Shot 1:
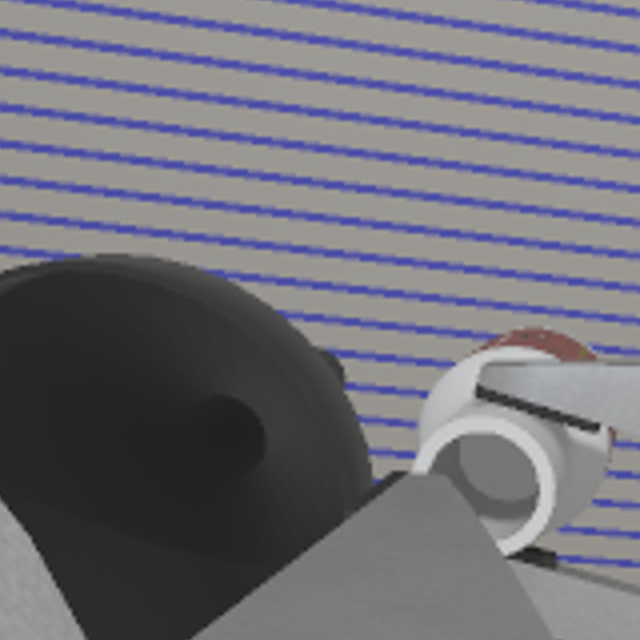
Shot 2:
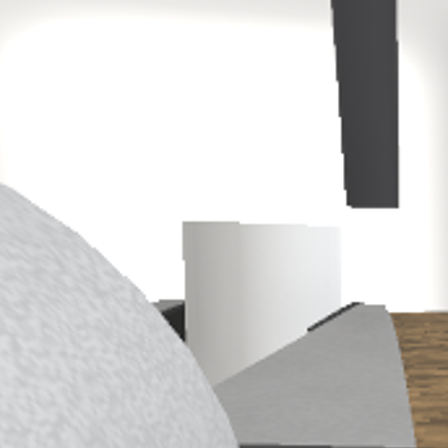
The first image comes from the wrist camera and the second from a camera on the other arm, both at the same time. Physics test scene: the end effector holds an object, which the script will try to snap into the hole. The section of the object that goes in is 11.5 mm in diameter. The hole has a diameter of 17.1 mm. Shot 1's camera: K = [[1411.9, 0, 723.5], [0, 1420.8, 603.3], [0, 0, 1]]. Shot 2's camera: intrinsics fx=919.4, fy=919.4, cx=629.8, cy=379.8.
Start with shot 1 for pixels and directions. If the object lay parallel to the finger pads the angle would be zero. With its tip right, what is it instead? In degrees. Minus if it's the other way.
-3
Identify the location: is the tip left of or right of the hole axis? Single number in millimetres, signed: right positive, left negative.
-23.3
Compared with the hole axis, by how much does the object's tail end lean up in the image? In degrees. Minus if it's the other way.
-2
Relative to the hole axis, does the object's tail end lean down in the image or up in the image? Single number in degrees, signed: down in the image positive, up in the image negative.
2
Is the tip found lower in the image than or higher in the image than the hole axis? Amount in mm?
Higher, 17.0 mm
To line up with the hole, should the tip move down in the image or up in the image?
Down
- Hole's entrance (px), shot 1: (483, 488)
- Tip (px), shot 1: (313, 378)
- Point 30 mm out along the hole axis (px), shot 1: (452, 531)
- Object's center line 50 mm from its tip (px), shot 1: (213, 444)
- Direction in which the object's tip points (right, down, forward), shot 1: [-0.05, -0.30, 0.95]
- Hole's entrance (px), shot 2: (263, 224)
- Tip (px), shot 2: (373, 207)
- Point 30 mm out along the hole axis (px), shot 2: (257, 11)
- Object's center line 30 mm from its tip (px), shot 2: (365, 29)
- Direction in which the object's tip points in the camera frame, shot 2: [0.00, 0.99, 0.17]
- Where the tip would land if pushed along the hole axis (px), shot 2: (373, 230)
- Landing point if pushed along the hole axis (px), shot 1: (320, 375)
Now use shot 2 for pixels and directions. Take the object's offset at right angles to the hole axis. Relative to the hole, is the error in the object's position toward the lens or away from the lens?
Away from the lens
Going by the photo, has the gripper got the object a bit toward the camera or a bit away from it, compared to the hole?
A bit away from the camera, 23.5 mm.
